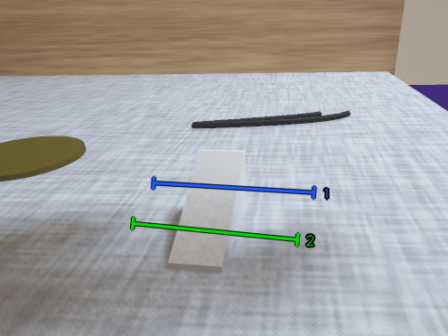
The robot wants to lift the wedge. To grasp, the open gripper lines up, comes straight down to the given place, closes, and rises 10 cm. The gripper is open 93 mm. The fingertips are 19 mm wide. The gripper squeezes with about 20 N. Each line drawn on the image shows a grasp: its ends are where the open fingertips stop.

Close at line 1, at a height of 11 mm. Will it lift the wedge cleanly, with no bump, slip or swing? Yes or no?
Yes
